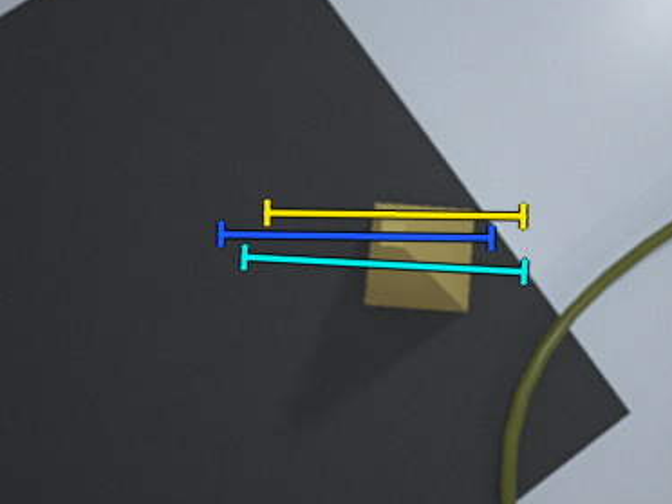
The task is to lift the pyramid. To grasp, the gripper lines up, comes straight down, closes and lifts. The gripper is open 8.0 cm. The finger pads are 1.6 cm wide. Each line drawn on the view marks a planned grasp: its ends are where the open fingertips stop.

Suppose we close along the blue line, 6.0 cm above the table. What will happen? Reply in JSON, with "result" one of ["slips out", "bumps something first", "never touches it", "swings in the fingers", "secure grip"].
{"result": "secure grip"}
